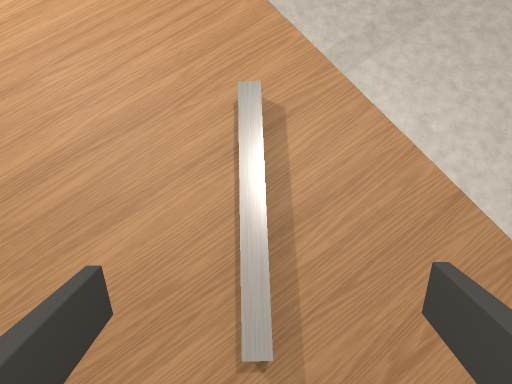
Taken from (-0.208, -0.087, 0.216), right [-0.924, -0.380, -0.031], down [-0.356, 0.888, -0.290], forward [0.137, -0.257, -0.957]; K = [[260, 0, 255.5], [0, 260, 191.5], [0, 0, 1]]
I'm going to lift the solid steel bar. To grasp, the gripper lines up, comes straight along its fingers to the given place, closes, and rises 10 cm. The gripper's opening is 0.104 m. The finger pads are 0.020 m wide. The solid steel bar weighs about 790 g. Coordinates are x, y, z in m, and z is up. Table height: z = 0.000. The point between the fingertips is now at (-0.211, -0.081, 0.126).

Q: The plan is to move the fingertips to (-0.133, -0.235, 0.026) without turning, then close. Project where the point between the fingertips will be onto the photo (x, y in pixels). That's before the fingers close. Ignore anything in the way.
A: (247, 74)

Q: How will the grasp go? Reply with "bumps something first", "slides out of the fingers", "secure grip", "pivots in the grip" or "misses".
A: pivots in the grip
